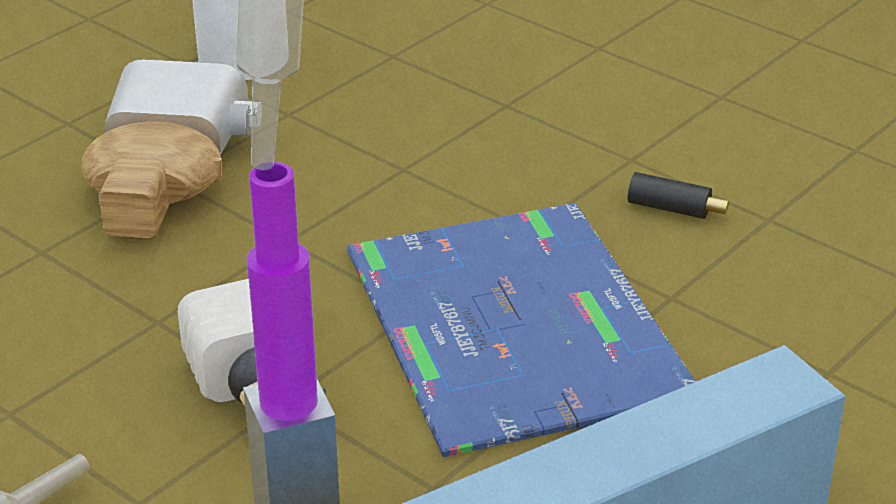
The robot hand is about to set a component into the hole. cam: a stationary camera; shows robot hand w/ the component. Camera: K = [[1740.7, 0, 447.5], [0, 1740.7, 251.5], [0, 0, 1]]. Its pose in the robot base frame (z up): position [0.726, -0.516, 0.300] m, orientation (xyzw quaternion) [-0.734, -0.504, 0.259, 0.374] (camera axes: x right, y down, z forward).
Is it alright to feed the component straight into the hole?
No. Swing the component's top 6° to the left, pivoting on its bottom. Move the component 1.7 mm to the right and 3.1 mm toward the viewer. Then guide it straight in.
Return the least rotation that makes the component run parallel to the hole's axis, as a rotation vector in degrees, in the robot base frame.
[6, -1, 0]
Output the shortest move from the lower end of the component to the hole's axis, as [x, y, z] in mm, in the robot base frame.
[3.4, 0.9, 0.0]
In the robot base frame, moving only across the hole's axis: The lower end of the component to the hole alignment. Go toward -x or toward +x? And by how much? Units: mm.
+x, 3.4 mm
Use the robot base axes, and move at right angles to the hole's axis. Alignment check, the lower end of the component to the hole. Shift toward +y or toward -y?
+y
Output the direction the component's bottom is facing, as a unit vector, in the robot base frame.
[-0.02, -0.11, -0.99]
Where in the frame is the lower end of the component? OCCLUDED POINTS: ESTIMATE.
[262, 163]
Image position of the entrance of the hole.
[271, 172]
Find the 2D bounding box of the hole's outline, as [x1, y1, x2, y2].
[255, 164, 287, 181]
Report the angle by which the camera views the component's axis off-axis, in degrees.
58°
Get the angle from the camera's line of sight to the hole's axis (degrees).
57°
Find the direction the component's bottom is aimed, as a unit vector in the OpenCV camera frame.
[-0.11, 0.82, 0.57]
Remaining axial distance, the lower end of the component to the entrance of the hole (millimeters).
0.4 mm
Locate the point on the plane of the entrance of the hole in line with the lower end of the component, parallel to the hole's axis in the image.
[262, 165]
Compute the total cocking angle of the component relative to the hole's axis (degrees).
6°
